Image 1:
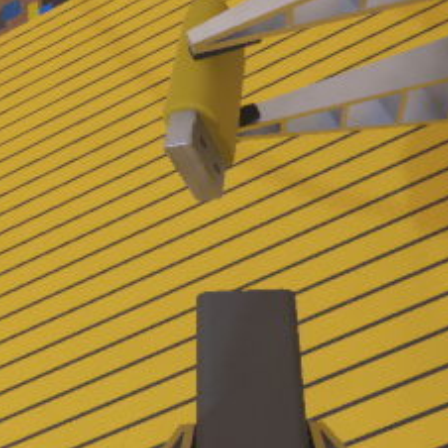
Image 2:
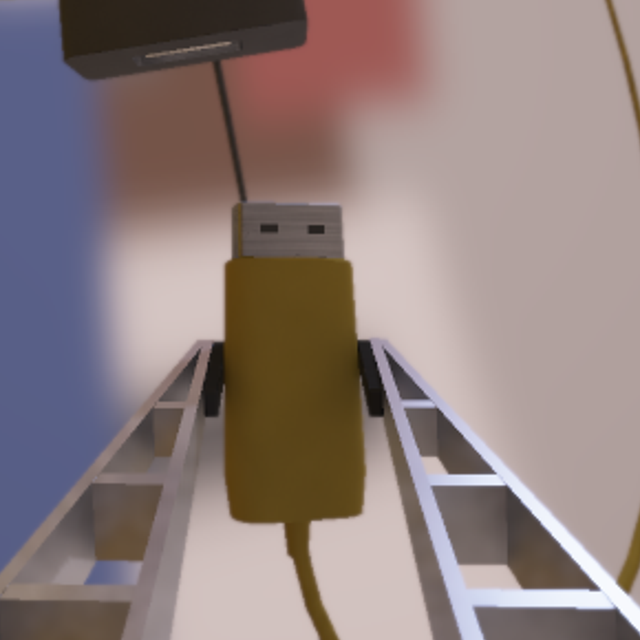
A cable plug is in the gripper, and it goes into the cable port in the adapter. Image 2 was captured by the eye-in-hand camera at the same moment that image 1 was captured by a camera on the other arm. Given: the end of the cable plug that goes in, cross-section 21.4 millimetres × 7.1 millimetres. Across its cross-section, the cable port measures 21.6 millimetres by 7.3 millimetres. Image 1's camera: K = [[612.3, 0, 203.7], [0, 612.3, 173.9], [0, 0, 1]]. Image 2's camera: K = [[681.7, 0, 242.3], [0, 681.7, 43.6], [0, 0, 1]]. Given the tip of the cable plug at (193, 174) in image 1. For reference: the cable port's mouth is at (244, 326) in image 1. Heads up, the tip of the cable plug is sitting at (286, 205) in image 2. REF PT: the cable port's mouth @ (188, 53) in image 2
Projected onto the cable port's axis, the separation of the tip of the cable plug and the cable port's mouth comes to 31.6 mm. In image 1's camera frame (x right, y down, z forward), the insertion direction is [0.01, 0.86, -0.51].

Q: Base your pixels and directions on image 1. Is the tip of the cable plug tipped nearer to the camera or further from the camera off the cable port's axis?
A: nearer
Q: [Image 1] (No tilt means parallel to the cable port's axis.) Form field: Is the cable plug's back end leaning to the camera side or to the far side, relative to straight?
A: The back end leans 7° to the far side.
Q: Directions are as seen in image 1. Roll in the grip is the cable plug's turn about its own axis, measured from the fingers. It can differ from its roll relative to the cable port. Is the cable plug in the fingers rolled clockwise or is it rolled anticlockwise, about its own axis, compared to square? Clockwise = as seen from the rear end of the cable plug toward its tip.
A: clockwise
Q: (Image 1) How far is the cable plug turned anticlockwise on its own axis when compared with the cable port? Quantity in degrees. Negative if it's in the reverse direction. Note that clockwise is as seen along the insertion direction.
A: -17
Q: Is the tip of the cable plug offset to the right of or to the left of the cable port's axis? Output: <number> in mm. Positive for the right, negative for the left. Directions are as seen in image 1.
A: -11
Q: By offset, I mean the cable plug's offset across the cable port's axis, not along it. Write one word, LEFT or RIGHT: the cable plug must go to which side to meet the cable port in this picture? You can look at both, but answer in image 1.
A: RIGHT
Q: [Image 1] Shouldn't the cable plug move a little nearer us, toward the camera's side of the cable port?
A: No
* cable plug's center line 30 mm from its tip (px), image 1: (208, 84)
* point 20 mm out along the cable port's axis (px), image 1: (241, 244)
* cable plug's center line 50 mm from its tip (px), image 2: (296, 500)
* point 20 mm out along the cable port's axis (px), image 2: (201, 153)
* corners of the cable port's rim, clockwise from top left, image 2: (131, 57), (241, 39), (243, 49), (138, 66)
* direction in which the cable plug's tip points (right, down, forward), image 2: [-0.01, -0.92, 0.39]
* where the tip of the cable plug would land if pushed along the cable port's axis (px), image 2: (261, 55)
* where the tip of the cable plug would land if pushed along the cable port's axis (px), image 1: (193, 307)
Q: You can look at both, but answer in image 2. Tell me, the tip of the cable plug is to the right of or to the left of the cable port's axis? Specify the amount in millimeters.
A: right, 15 mm
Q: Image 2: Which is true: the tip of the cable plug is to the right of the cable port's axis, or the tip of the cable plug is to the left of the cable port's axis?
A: right
